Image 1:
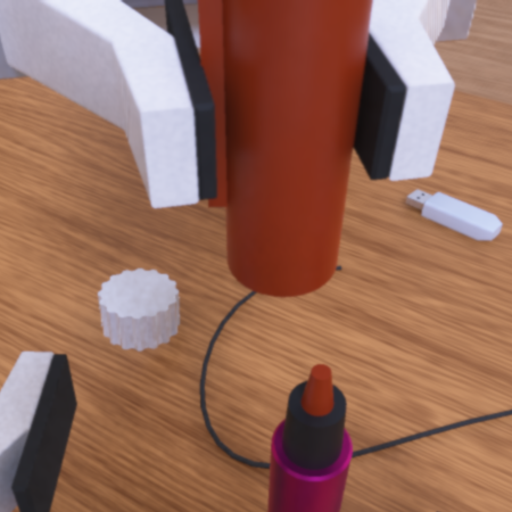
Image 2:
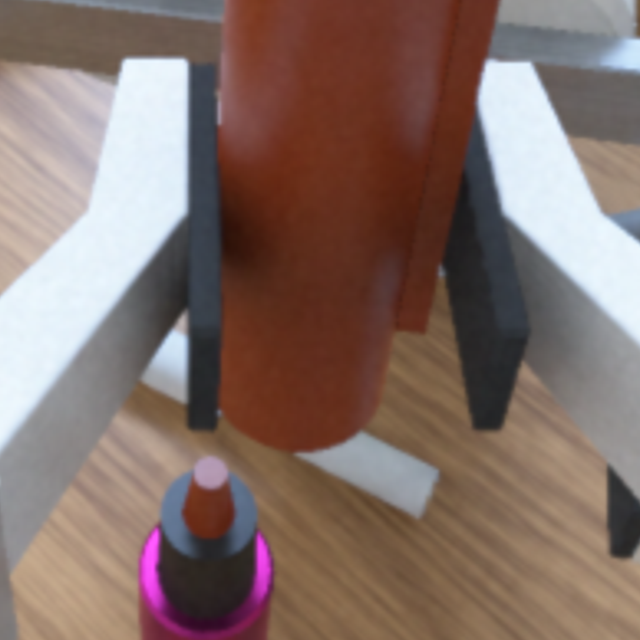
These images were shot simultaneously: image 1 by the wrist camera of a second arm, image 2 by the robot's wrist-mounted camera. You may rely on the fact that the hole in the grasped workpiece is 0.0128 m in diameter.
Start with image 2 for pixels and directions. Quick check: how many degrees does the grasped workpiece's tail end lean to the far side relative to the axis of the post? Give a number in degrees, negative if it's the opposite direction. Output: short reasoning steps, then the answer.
If it were straight, the grasped workpiece would be seen about 32° from end-on
It's seen about 33° from end-on
Its tail end leans 33 - 32 = 1° to the far side, so its leading end points to the near side
=> +1
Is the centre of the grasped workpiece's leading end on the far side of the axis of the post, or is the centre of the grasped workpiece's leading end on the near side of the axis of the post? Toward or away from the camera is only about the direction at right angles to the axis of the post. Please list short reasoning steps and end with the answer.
Image 2: leading end at (295, 373), post at (210, 472)
Image 1: leading end at (281, 259), post at (321, 371)
Let g be the gap along the axis, d the offset away from image 2's camera, and s the offset to the right in image 2
s ≈ 7.5 mm
In image 2 it looks 8.9 mm out along the axis: 0.47 g + 0.88 d - 0.05 s = 8.9
In image 1 it looks 15.6 mm out along the axis: 0.63 g - 0.75 d - 0.2 s = 15.6
Solving: g = 24.3 mm, d = -2.4 mm
=> Near side
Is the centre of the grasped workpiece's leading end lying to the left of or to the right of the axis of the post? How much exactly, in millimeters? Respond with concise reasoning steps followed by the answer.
Leading end at (295, 373), post at (210, 472)
Gap along the axis ≈ 24.3 mm
Pushed straight on, it lands at (280, 501)
Its miss has a component of 72.1 px right
Scale that way ≈ 9.55 px/mm
Offset = 72.1 / 9.55 = 7.5 mm
=> Right, 7.5 mm
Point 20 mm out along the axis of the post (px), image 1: (332, 288)
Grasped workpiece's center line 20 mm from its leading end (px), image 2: (312, 236)
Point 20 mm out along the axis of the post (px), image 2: (215, 368)
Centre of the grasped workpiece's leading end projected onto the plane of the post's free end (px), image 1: (276, 364)
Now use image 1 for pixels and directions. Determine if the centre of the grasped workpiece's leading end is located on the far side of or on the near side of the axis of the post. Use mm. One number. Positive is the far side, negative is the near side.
+0.7
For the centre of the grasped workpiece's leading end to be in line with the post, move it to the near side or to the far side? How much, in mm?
Near side, 0.7 mm
